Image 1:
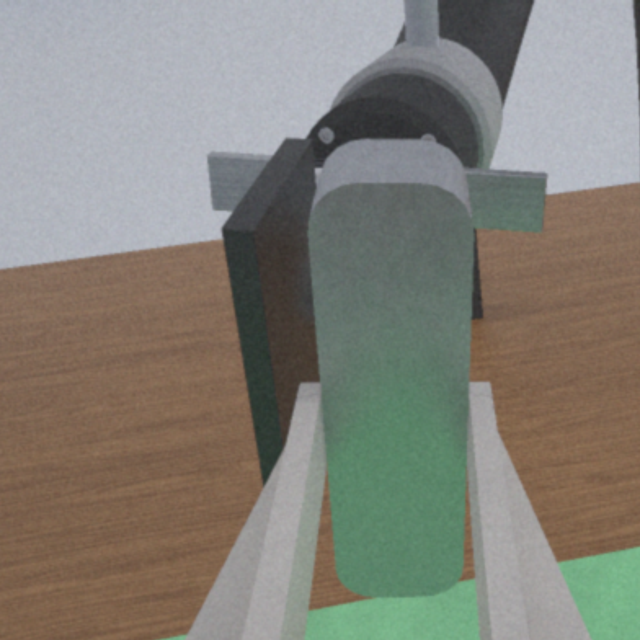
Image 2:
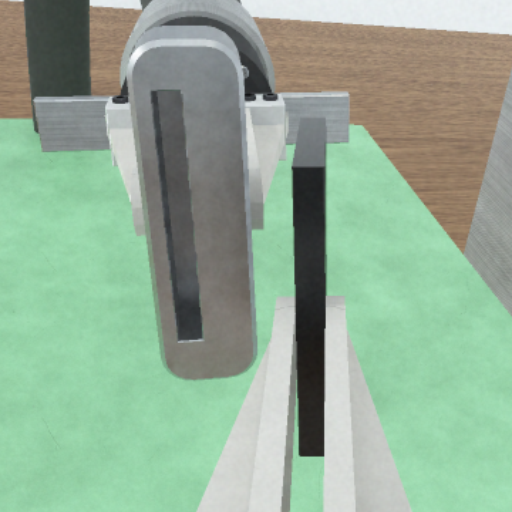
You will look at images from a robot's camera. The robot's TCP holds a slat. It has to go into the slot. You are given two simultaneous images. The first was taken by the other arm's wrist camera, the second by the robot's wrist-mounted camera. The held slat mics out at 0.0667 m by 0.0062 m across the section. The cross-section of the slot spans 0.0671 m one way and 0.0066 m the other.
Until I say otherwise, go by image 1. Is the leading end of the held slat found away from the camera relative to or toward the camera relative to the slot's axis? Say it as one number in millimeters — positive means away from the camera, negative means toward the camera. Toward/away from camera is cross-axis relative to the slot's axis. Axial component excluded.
12

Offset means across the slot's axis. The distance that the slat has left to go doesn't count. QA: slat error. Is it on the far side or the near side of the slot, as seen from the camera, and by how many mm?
Far side, 12 mm

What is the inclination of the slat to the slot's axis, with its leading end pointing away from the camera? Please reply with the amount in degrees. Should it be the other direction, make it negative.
4

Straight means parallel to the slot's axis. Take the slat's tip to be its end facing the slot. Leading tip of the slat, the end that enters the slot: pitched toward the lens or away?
Away
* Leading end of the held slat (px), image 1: (258, 374)
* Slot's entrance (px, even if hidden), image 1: (421, 354)
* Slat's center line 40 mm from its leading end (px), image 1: (306, 278)
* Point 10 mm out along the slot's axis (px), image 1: (421, 329)
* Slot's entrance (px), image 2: (179, 226)
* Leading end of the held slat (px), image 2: (314, 246)
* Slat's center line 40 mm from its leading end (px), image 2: (311, 313)
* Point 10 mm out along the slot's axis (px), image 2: (178, 242)
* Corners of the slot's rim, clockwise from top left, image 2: (151, 91), (180, 91), (203, 339), (178, 341)
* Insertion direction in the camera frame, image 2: [-0.20, -0.46, 0.86]
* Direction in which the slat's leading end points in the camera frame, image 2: [-0.05, -0.42, 0.91]
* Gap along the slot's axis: 3 mm
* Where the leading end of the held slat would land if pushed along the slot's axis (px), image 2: (313, 242)
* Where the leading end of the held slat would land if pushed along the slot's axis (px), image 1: (256, 381)
